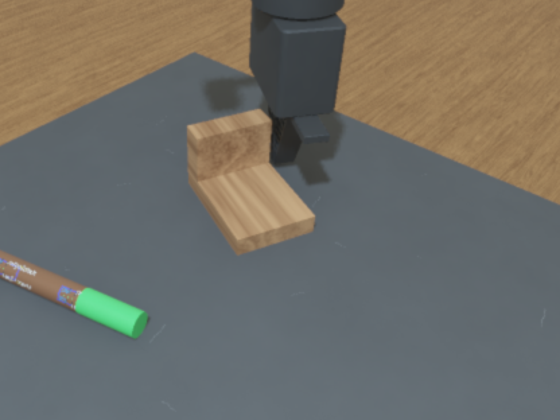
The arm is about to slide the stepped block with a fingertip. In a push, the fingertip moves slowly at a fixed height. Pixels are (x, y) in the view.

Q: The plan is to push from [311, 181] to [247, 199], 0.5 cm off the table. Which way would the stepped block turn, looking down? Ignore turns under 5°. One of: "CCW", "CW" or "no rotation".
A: CW
